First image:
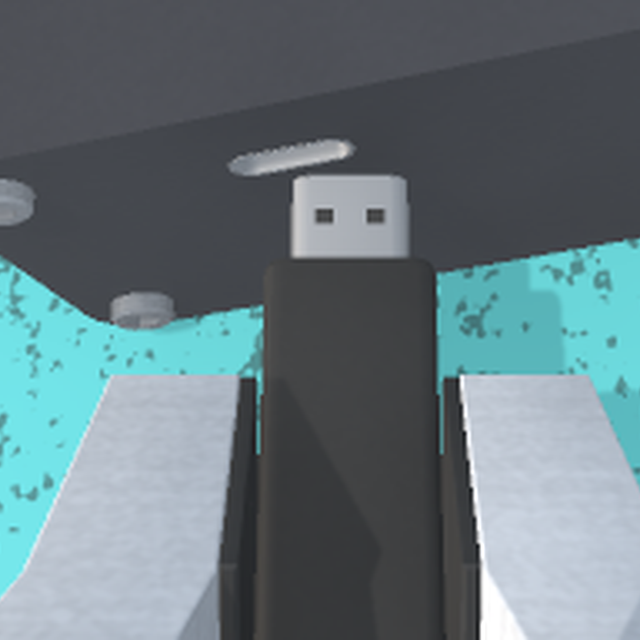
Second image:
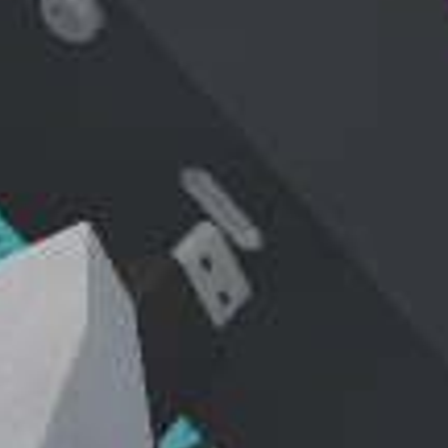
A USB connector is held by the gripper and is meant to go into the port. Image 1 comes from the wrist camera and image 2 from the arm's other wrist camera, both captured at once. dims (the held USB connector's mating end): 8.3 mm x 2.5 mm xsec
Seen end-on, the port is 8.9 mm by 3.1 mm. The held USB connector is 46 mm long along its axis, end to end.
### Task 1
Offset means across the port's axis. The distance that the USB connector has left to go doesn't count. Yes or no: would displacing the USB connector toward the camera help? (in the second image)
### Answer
Yes
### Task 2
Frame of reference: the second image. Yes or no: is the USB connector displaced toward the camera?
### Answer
No
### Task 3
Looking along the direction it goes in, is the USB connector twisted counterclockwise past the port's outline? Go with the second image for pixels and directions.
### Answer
No.
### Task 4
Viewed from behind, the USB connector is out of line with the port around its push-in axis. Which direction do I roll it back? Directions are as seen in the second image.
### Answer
Counterclockwise
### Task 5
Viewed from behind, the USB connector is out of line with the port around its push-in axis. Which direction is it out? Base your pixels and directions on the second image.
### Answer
Clockwise
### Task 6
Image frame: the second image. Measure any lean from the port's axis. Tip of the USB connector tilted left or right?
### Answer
Right
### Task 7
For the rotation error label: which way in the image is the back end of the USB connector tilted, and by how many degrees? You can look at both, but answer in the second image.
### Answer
Left, 3°
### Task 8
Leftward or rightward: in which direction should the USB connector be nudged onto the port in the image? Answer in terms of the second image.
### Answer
Leftward
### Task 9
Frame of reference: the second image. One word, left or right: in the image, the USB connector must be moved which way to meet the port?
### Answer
left
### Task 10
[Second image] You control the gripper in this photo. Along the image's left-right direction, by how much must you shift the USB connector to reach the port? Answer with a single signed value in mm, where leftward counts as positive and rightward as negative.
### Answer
+3.0 mm
